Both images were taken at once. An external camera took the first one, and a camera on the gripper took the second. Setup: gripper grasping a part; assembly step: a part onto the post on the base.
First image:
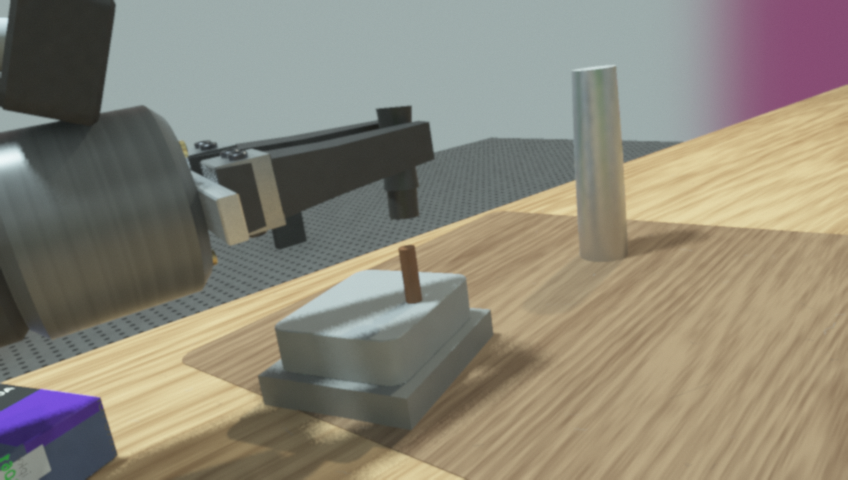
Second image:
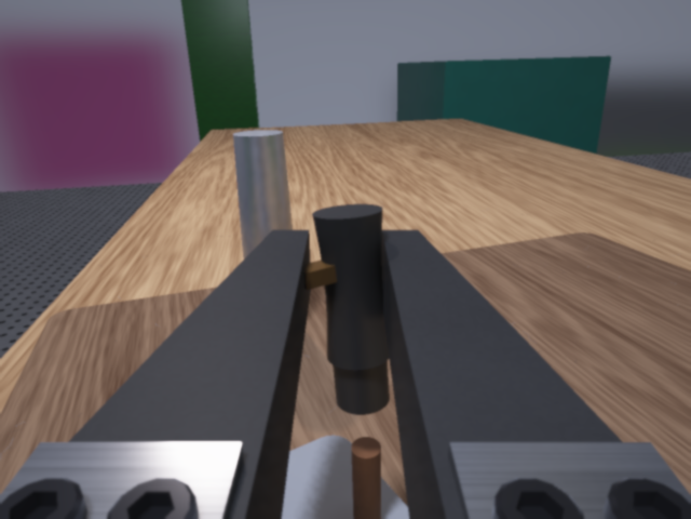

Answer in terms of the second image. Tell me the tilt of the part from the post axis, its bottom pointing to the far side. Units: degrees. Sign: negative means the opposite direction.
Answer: -5

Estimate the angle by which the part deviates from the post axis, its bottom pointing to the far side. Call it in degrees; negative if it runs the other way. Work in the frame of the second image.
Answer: -5

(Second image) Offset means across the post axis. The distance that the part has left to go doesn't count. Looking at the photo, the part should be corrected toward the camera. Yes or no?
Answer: Yes

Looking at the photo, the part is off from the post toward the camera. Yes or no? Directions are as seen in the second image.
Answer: No

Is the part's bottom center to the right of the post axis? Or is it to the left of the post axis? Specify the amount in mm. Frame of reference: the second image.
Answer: 0.5 mm left

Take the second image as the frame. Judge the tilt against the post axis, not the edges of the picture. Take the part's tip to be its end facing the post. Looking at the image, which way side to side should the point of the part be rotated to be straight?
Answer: Left

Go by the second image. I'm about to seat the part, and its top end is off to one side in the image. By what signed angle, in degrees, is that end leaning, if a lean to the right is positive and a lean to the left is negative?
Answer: -3°
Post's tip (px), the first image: [406, 247]
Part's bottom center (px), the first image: [404, 217]
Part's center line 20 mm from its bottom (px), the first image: [399, 164]
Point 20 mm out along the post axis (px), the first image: [399, 196]
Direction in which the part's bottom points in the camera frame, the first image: [0.09, 0.98, 0.19]
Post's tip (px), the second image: [366, 447]
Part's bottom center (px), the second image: [363, 400]
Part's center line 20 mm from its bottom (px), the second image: [355, 313]
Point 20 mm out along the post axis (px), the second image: [364, 369]
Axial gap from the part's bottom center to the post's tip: 11.6 mm
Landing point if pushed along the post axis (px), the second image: [363, 443]
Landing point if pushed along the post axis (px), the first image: [408, 246]
